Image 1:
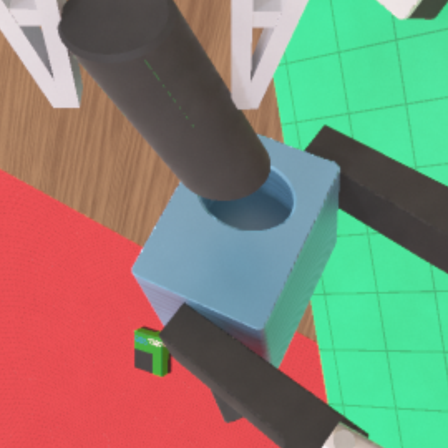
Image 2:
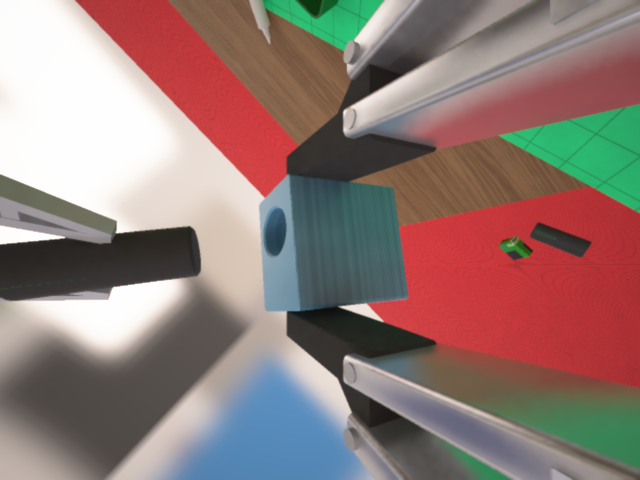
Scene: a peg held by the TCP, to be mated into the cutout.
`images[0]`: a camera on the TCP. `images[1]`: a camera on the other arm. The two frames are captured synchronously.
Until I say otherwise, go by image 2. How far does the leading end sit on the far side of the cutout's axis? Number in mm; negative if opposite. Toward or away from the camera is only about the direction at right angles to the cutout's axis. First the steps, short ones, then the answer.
Image 2: leading end at [196, 251], cutout at [273, 232]
Image 1: leading end at [223, 165], cutout at [245, 193]
Let g be the gap along the axis, d the offset away from image 2's camera, and s the offset downward in image 2
s ≈ 6.8 mm
In image 2 it looks 24.3 mm out along the axis: 0.94 g + 0.34 d - 0.01 s = 24.3
In image 1 it looks -3.5 mm across the axis (right is positive): -0.68 d - 0.73 s = -3.5
Solving: g = 26.7 mm, d = -2.2 mm
Answer: -2.2
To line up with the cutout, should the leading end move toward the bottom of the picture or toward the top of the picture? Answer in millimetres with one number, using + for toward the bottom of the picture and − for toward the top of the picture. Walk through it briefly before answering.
Leading end at [196, 251], cutout at [273, 232]
Gap along the axis ≈ 26.8 mm
Pushed straight in, it lands at [275, 250]
Its miss has a component of 18.5 px toward the bottom of the picture
Scale that way ≈ 2.73 px/mm
Offset = 18.5 / 2.73 = 6.8 mm
Answer: -6.8
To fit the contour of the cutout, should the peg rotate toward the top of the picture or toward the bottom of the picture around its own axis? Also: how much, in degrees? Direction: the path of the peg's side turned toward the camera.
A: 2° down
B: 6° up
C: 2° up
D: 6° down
C
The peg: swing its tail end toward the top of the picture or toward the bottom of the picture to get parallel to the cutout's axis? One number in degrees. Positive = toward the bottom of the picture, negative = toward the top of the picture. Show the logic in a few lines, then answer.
Leading end at [196, 251]
30 mm back along its center line: [88, 263]
If it were straight, that would be at [79, 251]
The difference has a component of 13.2 px toward the bottom of the picture
At about 3.51 px/mm, that's 13.2 / 3.51 = 3.8 mm
Its tail end leans asin(3.8 / 30) = 7° that way, so its leading end points toward the top of the picture
Answer: -7
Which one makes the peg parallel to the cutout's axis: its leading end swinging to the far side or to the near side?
far side
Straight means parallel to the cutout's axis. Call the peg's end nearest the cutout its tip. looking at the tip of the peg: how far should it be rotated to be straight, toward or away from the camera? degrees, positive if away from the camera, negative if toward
+12°
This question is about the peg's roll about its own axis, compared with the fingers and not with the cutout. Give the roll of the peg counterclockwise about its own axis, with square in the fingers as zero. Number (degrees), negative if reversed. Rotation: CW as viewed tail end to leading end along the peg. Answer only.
-28
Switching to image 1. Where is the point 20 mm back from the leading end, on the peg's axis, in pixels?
[185, 113]
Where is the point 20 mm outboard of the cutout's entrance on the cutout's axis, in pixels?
[238, 152]
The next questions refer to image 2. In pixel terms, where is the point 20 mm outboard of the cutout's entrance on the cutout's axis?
[217, 230]
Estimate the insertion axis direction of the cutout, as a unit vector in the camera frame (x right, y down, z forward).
[0.88, 0.00, 0.48]
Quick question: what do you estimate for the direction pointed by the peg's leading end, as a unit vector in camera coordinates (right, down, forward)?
[0.95, -0.12, 0.27]
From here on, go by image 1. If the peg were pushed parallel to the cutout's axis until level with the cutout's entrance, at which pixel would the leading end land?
[235, 219]
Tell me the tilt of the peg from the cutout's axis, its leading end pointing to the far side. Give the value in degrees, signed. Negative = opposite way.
-5
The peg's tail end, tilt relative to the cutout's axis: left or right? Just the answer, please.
left
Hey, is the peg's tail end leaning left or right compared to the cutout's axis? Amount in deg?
14° left
